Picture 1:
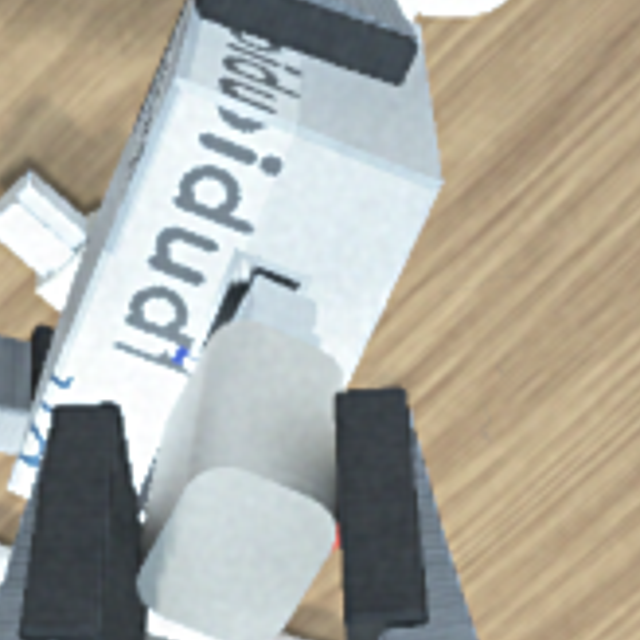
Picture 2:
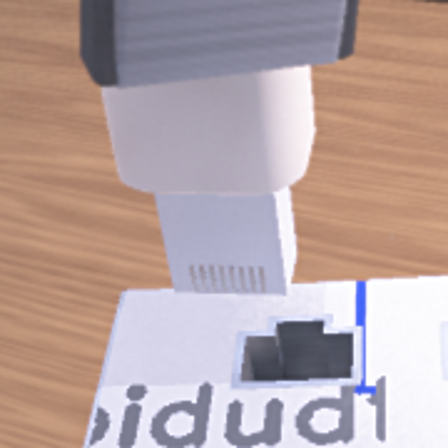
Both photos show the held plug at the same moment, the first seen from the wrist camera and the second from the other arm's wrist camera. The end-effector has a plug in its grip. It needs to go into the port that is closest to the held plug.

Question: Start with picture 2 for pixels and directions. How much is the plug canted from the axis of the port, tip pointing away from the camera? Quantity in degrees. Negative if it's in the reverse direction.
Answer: +1

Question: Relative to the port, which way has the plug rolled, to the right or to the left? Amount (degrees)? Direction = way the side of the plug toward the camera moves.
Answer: 4 deg left

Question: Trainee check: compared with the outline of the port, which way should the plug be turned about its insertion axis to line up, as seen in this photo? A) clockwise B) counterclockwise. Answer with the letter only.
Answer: B
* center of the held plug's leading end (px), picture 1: [262, 332]
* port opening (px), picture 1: [249, 317]
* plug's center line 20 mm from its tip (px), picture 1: [249, 435]
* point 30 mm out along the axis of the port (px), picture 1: [236, 460]
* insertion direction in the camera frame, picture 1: [-0.06, -0.24, 0.97]
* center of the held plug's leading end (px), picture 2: [236, 273]
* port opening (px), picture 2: [297, 357]
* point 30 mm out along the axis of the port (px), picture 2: [258, 124]
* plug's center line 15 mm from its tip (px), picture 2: [217, 152]
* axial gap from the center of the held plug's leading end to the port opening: 12.1 mm
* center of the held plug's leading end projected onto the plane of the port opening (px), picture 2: [254, 359]
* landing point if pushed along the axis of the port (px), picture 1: [266, 280]

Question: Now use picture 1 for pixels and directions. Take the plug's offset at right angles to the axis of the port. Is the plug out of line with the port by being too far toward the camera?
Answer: Yes

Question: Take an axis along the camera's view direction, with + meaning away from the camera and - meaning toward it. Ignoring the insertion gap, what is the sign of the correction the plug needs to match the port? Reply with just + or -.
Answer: +
